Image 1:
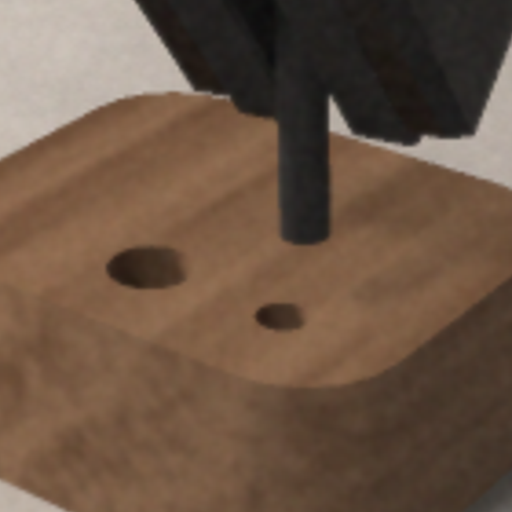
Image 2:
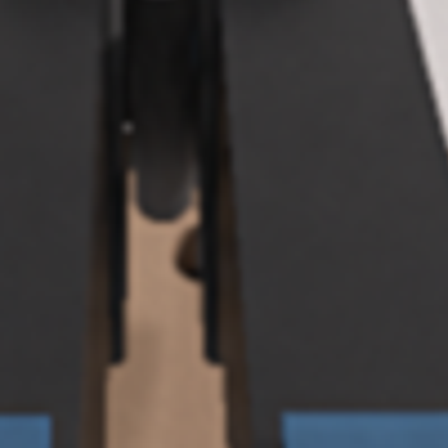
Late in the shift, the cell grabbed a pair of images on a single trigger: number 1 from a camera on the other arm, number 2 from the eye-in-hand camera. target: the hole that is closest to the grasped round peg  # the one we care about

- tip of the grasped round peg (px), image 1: (305, 233)
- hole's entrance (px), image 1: (282, 316)
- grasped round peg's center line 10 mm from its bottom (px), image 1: (303, 125)
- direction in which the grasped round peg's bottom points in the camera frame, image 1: [0.06, 0.91, 0.41]
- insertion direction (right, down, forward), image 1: [0.03, 0.90, 0.43]
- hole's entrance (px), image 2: (203, 253)
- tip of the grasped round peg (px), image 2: (162, 195)
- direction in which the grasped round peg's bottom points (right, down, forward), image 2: [0.03, 0.50, 0.87]
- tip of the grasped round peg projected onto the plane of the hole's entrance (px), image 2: (168, 242)
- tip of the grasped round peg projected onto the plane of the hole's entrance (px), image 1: (303, 329)
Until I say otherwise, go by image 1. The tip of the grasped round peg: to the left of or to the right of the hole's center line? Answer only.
right
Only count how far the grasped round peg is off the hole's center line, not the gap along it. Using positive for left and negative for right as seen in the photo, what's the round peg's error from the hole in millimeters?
-1.8 mm
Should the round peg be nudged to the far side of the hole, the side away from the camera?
Yes
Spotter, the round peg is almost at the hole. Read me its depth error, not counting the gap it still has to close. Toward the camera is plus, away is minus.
+2.0 mm
